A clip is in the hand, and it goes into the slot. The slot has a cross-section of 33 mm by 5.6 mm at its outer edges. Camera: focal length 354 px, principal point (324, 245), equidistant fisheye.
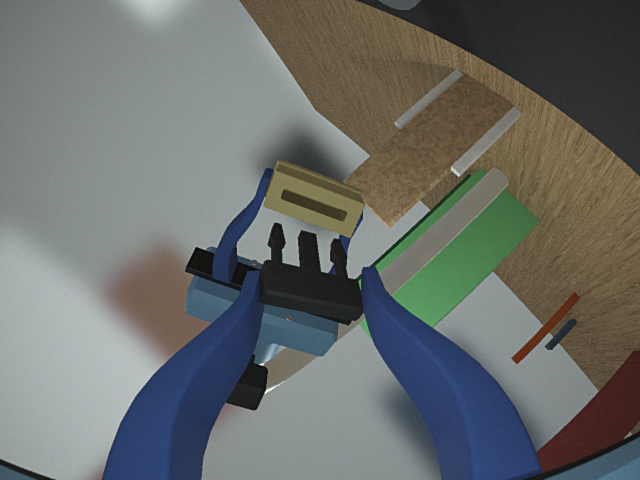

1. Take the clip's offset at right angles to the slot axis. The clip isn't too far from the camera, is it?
Yes, it is.
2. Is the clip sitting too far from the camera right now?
Yes
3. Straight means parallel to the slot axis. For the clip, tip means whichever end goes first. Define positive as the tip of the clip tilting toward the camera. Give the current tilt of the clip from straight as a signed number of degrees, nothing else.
20
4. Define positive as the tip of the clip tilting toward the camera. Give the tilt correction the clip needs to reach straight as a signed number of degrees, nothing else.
-20
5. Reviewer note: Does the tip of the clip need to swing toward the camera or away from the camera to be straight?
The tip needs to swing 20° away from the camera.
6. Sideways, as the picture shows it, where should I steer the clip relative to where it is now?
Further right
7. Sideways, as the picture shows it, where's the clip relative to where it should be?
Too far left
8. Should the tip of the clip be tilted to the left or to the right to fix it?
The tip should be tilted to the right.
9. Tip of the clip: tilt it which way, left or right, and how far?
3° to the right
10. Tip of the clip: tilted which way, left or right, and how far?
3° to the left
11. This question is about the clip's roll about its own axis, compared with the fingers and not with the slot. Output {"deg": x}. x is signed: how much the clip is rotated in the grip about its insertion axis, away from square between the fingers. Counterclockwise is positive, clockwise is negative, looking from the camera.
{"deg": -24}
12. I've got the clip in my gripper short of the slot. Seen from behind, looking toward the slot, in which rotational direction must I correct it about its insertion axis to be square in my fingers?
Counter-clockwise
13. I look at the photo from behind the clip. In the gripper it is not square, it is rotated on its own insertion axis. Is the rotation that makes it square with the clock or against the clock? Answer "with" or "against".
against
